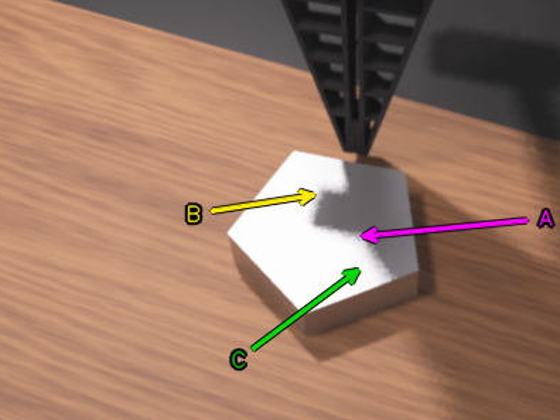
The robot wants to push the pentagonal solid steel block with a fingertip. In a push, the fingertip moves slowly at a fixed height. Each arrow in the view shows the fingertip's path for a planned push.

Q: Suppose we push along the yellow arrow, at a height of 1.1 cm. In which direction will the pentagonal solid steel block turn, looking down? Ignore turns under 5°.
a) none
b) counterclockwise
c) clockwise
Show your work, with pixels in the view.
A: The push goes from (212, 210) to (312, 195).
In the view, it goes mostly right.
The center of mass is at (330, 238).
The push's line passes above the center of mass.
Pushing right, above the center of mass, turns it clockwise.
Answer: c
